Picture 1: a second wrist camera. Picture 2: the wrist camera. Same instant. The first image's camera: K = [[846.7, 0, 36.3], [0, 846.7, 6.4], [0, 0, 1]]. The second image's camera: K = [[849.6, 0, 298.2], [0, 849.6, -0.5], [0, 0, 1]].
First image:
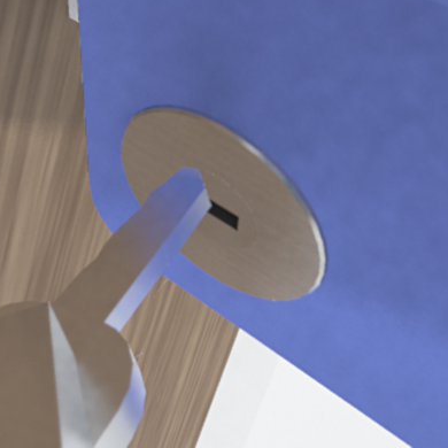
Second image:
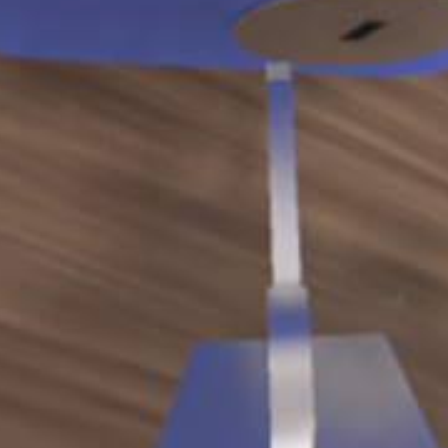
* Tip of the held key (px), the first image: (193, 176)
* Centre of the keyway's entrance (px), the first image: (212, 207)
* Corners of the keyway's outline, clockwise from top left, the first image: (187, 185), (239, 216), (237, 231), (187, 199)
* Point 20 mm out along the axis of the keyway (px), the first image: (116, 315)
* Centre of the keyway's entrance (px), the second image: (362, 31)
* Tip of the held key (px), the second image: (278, 66)
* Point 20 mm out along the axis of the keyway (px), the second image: (377, 202)
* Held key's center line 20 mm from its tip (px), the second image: (285, 249)
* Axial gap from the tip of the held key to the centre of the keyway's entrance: 4.9 mm
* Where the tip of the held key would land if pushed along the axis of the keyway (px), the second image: (275, 24)
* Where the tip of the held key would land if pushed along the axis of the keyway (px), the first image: (216, 151)

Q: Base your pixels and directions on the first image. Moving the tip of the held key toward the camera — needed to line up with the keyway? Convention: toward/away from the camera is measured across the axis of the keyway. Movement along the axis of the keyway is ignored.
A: No

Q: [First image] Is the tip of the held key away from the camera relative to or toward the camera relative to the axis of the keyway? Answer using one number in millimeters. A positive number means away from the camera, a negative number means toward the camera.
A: -10.3

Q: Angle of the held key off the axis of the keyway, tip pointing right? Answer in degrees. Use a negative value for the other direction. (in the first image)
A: -4.2

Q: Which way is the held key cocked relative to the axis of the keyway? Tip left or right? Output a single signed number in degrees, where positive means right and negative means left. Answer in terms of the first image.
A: -4.2

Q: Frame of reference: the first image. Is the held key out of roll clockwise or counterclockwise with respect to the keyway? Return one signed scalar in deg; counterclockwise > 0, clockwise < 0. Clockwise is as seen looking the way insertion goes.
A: +23.7

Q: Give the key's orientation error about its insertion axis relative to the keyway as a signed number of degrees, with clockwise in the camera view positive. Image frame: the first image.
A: -23.7°

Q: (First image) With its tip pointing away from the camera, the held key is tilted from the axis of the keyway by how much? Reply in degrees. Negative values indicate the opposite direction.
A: +5.6

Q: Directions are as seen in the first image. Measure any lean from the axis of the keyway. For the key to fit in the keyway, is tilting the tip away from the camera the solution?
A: No

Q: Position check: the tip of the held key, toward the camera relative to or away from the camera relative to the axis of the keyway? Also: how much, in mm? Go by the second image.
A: Toward, 5.0 mm

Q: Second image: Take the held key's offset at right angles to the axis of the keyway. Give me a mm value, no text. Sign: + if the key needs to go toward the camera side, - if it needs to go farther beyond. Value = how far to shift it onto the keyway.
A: -5.0

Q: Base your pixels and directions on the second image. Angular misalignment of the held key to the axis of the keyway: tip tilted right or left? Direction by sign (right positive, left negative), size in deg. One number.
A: +0.5
